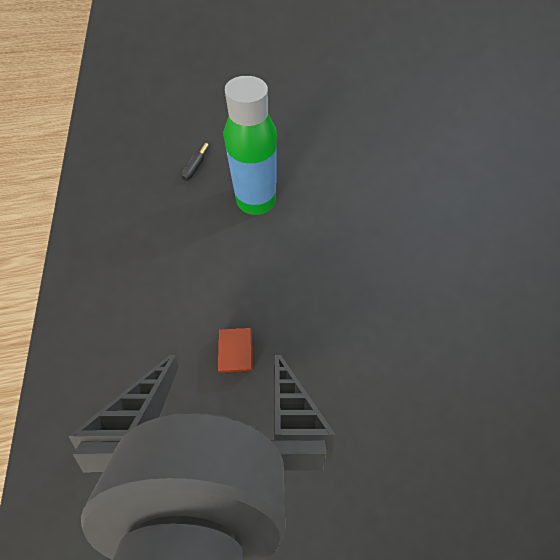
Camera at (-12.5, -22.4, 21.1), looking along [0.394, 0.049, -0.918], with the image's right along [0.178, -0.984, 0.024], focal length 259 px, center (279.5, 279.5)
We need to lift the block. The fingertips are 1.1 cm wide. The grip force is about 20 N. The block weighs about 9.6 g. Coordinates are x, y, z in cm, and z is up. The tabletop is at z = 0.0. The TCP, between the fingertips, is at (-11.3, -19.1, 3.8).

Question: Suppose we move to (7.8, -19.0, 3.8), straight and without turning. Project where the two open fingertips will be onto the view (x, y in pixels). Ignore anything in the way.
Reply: (245, 149) and (312, 150)

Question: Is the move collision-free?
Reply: No

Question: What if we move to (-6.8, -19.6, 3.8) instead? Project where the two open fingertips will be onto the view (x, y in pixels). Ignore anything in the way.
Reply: (206, 296) and (294, 297)
